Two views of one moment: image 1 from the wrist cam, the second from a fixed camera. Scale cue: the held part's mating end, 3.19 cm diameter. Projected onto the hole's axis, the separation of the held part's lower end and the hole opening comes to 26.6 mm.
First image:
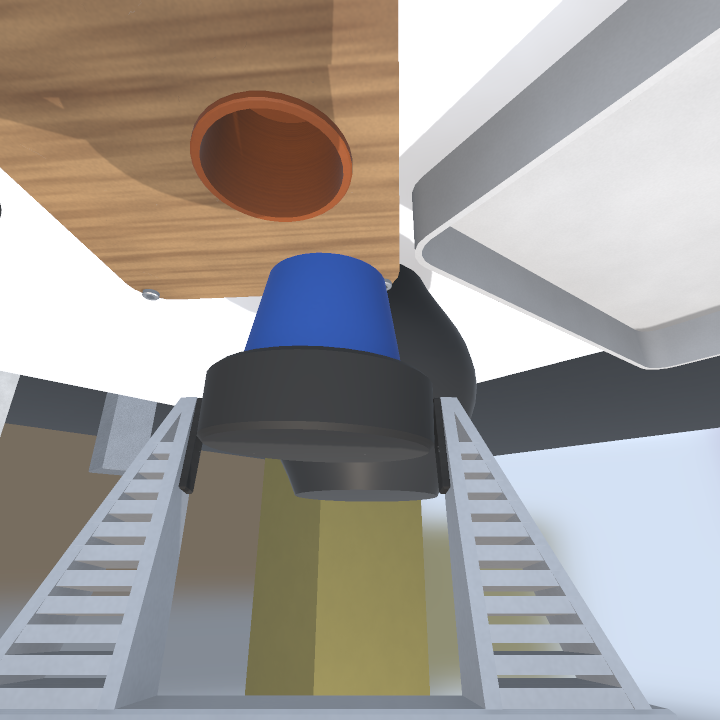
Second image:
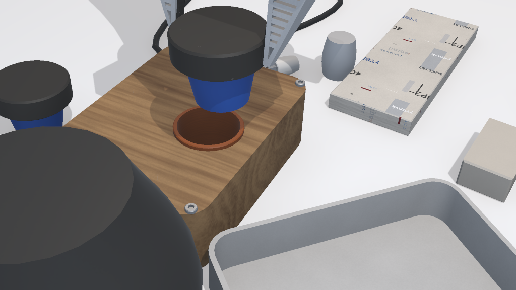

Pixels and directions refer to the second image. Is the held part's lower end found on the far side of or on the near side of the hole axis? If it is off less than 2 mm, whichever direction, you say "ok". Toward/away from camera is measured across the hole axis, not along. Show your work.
The second image: leading end at (222, 96), hole at (208, 125)
The first image: leading end at (327, 285), hole at (273, 171)
Let g be the gap along the axis, d the offset away from the second image's camera, and s the offset to the right in the second image
s ≈ 6.8 mm
In the second image it looks 13.4 mm out along the axis: 0.8 g + 0.6 d - 0.01 s = 13.4
In the first image it looks 21.1 mm out along the axis: 0.72 g - 0.44 d - 0.54 s = 21.1
Solving: g = 26.5 mm, d = -12.9 mm
=> near side
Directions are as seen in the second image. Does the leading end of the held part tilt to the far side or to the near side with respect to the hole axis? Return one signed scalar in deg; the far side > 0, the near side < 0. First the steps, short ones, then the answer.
Leading end at (222, 96)
30 mm back along its center line: (219, 40)
If it were straight, that would be at (222, 39)
The difference has a component of 0.6 px to the near side
At about 1.13 px/mm, that's 0.6 / 1.13 = 0.5 mm
Its tail end leans asin(0.5 / 30) = 1° that way, so its leading end points to the far side
=> 1
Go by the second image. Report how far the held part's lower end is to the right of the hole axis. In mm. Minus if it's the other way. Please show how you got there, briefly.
Leading end at (222, 96), hole at (208, 125)
Gap along the axis ≈ 26.6 mm
Pushed straight in, it lands at (222, 140)
Its miss has a component of 13.5 px right
Scale that way ≈ 1.99 px/mm
Offset = 13.5 / 1.99 = 6.8 mm
=> 6.8
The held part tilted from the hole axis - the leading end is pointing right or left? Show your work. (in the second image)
Leading end at (222, 96)
30 mm back along its center line: (219, 40)
If it were straight, that would be at (222, 39)
The difference has a component of 2.9 px left
At about 2.28 px/mm, that's 2.9 / 2.28 = 1.3 mm
Its tail end leans asin(1.3 / 30) = 2° that way, so its leading end points right
=> right
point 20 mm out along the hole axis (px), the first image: (265, 242)
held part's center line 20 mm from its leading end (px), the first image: (322, 371)
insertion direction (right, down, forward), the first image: [0.01, -0.92, 0.39]
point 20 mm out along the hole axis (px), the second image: (208, 92)
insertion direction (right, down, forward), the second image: [-0.04, 0.78, 0.62]
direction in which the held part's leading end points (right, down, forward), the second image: [0.01, 0.77, 0.64]
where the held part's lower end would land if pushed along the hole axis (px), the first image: (331, 191)
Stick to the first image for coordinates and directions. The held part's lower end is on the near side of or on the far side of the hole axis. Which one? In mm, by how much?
far side, 4.2 mm
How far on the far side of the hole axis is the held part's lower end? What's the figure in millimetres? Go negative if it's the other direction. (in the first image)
4.2
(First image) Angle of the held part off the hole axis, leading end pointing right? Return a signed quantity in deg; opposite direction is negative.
1
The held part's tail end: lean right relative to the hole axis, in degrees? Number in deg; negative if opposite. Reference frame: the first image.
-1
